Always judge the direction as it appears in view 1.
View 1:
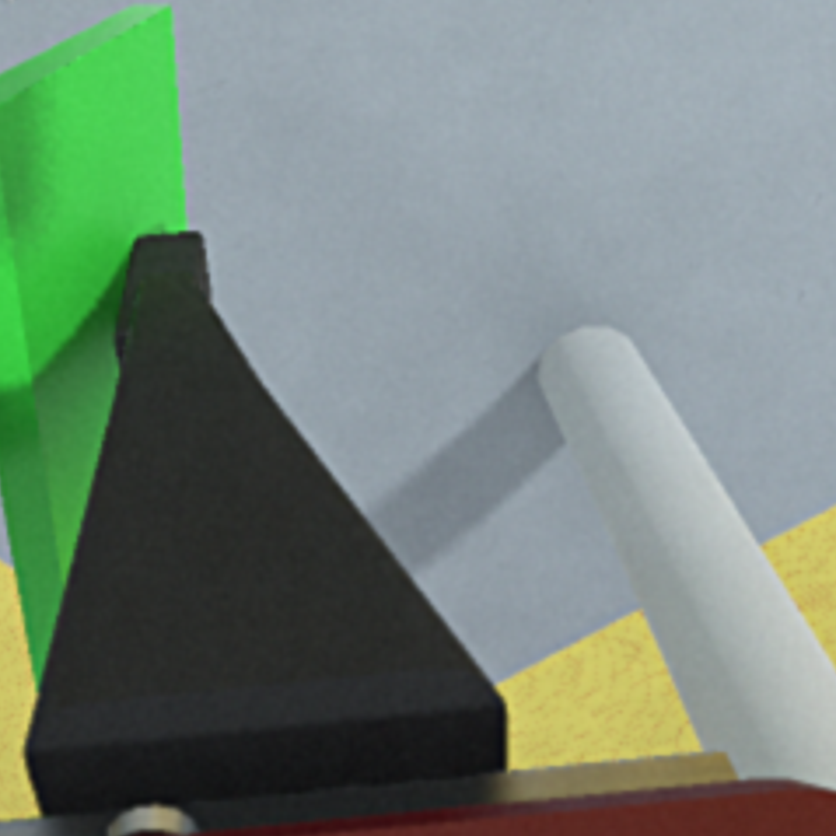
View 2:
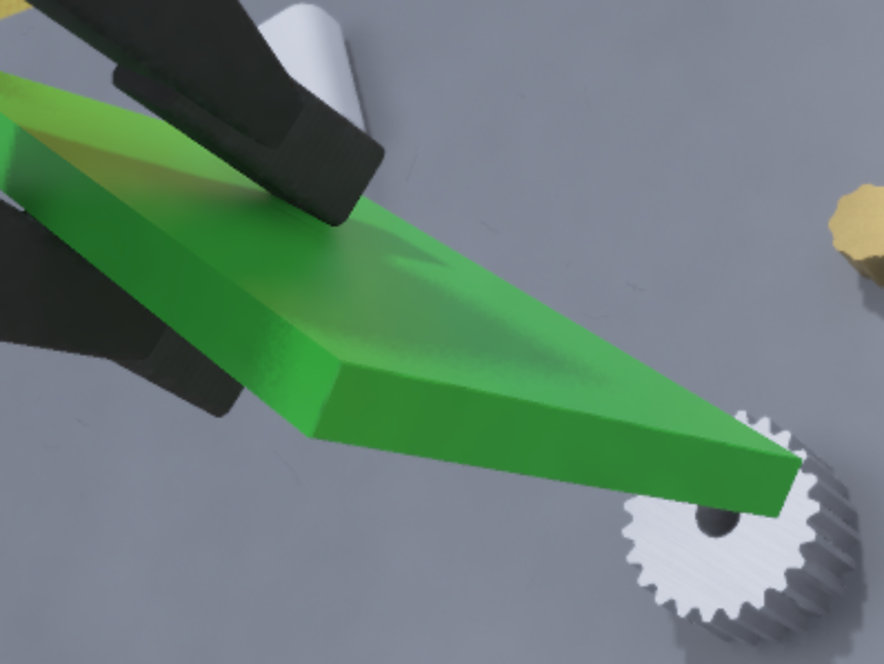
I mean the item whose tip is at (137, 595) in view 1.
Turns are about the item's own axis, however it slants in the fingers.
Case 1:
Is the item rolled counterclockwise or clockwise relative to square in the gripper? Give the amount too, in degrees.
Clockwise, 14.8°
